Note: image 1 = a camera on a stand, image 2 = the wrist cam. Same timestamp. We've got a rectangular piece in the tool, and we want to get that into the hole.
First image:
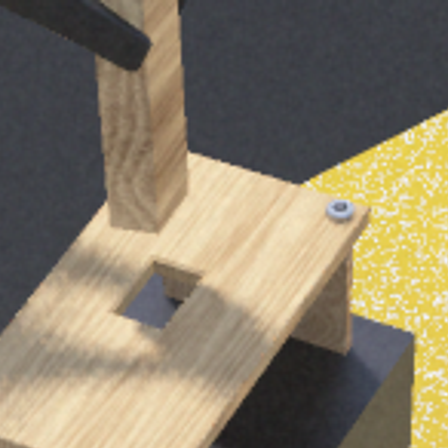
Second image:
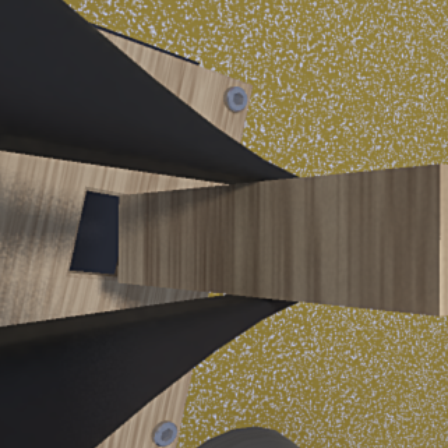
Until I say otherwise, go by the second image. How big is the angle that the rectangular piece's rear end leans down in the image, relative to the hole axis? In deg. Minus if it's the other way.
-7.3

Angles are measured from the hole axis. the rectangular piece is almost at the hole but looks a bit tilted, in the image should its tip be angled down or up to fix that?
its tip should be angled up.

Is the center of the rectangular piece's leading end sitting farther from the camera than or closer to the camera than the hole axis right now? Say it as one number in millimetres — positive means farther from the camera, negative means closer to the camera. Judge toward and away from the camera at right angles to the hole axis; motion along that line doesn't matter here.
-2.7

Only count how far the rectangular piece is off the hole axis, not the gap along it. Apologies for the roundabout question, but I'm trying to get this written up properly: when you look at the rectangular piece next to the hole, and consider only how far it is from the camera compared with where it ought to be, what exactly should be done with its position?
Move it farther from the camera

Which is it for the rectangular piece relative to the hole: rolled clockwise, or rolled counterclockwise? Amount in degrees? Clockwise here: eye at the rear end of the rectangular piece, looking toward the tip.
7.4° counterclockwise

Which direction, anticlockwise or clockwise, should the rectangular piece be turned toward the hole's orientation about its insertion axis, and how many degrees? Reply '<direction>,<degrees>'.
clockwise,7.4

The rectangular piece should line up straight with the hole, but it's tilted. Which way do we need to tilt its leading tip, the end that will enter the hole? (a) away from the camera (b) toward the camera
b

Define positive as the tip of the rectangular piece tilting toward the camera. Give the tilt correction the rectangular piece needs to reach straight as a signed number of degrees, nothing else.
7.4

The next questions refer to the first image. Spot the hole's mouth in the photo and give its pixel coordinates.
[157, 292]

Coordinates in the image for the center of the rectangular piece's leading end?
[149, 209]

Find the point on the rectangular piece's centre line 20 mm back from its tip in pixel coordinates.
[144, 131]

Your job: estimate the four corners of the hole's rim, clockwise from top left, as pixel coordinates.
[153, 257], [202, 273], [162, 327], [112, 310]

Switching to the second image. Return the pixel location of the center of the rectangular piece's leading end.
[146, 239]

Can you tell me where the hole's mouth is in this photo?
[106, 235]

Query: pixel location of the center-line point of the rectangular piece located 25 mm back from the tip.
[201, 239]

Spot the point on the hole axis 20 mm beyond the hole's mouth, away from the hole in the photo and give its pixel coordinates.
[148, 249]

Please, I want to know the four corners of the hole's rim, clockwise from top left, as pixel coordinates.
[88, 190], [140, 200], [123, 278], [70, 273]

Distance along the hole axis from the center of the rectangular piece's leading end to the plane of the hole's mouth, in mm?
22.3 mm

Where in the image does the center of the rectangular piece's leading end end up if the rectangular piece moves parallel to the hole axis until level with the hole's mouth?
[99, 224]

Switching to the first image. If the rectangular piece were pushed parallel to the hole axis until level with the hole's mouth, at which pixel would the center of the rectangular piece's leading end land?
[154, 282]

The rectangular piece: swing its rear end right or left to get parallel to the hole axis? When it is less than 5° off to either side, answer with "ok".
ok

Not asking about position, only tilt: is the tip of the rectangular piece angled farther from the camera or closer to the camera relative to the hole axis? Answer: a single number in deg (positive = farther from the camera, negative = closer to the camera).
-10.3

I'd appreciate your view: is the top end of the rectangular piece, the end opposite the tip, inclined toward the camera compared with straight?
No
